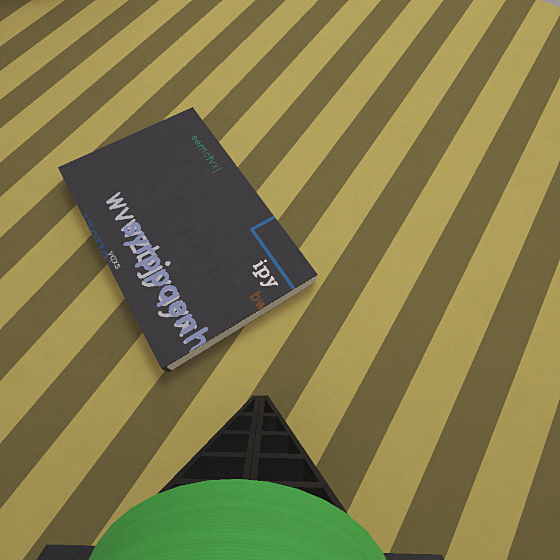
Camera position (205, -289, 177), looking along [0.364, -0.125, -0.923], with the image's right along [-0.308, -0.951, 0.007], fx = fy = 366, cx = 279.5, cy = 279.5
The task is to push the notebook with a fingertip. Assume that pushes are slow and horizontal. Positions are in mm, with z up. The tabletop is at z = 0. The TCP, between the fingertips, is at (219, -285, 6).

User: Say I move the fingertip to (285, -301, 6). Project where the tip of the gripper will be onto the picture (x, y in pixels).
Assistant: (252, 263)

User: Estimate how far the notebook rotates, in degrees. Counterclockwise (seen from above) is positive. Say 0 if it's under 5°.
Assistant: 12
